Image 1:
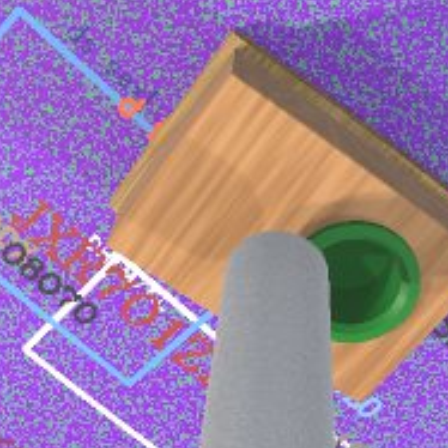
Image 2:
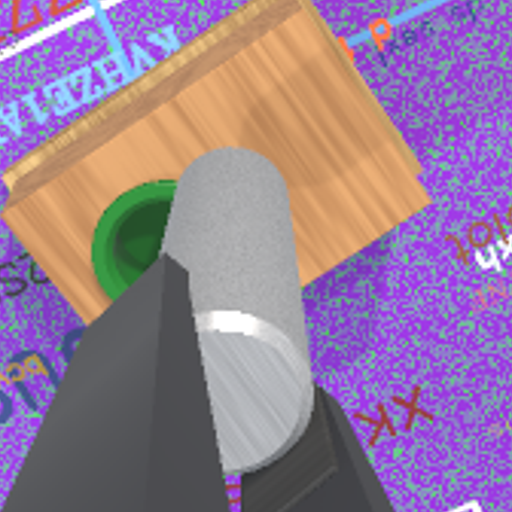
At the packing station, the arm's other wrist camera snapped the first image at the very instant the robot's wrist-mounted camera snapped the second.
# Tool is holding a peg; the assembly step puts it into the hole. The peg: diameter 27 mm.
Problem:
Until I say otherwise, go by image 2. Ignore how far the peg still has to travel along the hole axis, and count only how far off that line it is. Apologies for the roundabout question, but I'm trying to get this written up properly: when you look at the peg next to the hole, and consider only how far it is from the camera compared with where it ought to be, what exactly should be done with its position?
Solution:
Move it farther from the camera
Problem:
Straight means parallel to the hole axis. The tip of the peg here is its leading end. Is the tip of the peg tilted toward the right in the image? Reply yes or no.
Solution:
yes
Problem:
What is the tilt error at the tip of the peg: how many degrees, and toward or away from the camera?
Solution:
4° away from the camera
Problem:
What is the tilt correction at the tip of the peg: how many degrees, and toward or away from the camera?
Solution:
4° toward the camera
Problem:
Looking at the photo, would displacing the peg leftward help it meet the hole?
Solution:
Yes
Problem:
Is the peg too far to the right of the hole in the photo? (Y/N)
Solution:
Y
